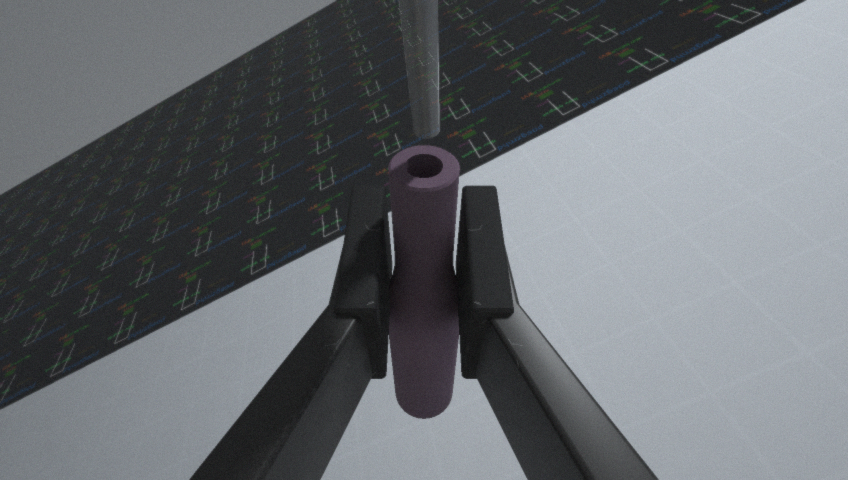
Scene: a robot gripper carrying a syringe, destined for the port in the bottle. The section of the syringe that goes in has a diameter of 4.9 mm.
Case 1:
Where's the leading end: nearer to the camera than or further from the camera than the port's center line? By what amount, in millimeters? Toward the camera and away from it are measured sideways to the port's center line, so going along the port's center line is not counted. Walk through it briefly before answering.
Leading end at (426, 131), port at (424, 165)
Gap along the axis ≈ 4.7 mm
Pushed straight in, it lands at (426, 156)
Its miss has a component of 9.5 px further from the camera
Scale that way ≈ 4.06 px/mm
Offset = 9.5 / 4.06 = 2.3 mm
Answer: Further, 2.3 mm

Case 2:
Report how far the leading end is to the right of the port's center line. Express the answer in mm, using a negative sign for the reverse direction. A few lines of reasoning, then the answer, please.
Leading end at (426, 131), port at (424, 165)
Gap along the axis ≈ 4.7 mm
Pushed straight in, it lands at (426, 156)
Its miss has a component of 2.5 px to the right
Scale that way ≈ 6.42 px/mm
Offset = 2.5 / 6.42 = 0.4 mm
Answer: 0.4

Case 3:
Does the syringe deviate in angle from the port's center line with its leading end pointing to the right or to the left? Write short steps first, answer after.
Leading end at (426, 131)
10 mm back along its center line: (422, 67)
If it were straight, that would be at (426, 67)
The difference has a component of 4.4 px to the left
At about 7.48 px/mm, that's 4.4 / 7.48 = 0.6 mm
Its tail end leans asin(0.6 / 10) = 3° that way, so its leading end points to the right
Answer: Right
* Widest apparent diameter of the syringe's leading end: 26 px
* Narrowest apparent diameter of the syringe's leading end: 15 px
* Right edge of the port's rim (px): (443, 165)
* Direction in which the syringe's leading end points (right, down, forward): [0.06, 0.68, 0.73]
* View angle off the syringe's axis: 56°
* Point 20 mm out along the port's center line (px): (424, 36)
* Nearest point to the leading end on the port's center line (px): (424, 140)
